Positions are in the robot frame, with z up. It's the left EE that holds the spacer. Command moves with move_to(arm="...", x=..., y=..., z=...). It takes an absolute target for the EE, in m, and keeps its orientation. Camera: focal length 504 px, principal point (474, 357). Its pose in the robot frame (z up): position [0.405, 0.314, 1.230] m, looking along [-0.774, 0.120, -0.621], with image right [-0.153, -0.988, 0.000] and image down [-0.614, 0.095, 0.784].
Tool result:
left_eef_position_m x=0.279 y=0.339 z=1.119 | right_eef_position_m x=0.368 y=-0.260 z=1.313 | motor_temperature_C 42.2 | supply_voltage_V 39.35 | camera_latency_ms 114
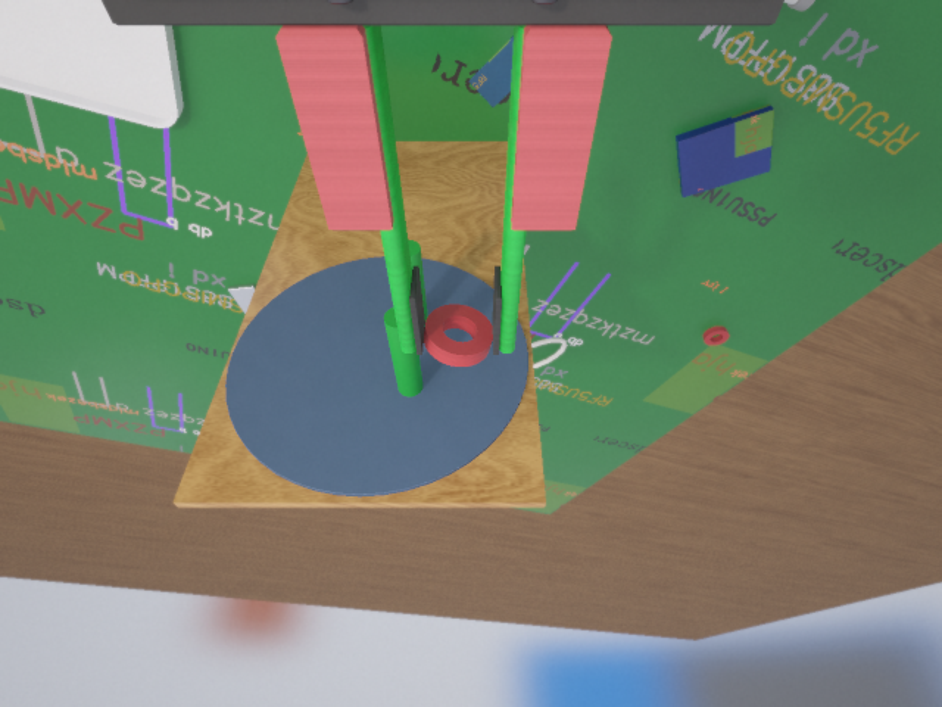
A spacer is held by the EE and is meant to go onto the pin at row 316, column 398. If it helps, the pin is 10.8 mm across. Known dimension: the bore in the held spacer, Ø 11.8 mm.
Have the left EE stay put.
move_to(arm="left", x=0.279, y=0.339, z=1.119)
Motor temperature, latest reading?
42.2 C
